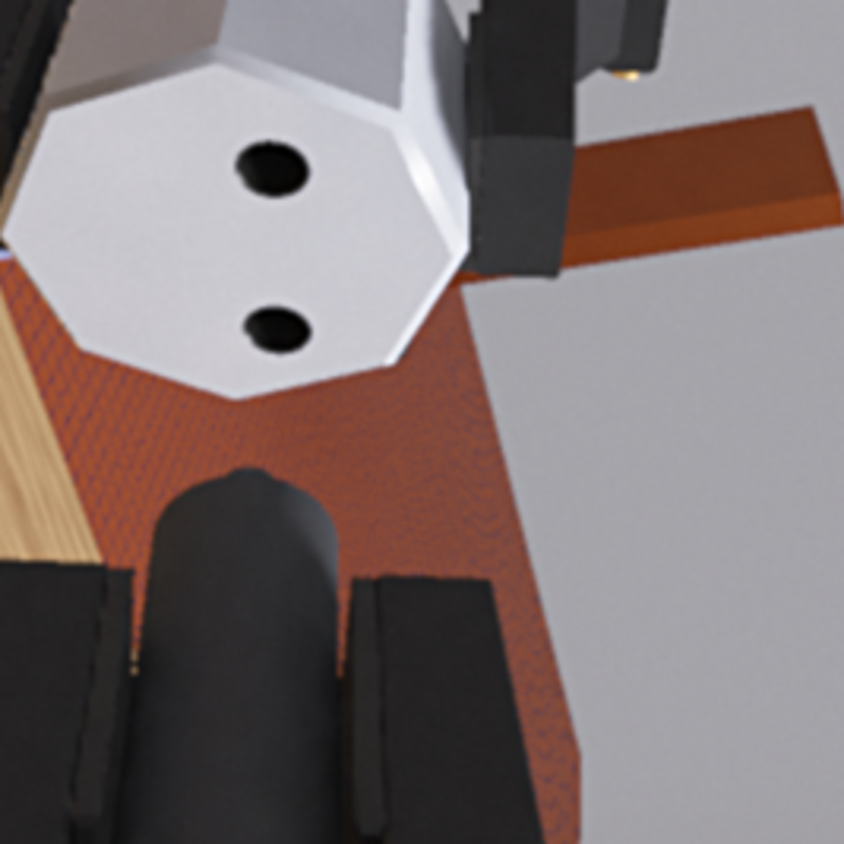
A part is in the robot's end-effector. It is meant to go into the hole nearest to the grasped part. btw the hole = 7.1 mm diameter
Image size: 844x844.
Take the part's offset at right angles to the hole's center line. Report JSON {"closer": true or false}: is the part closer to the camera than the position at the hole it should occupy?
{"closer": true}
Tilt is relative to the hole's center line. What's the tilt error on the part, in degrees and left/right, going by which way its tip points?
3° left
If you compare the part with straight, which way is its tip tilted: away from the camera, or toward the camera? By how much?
Away from the camera, 10 degrees
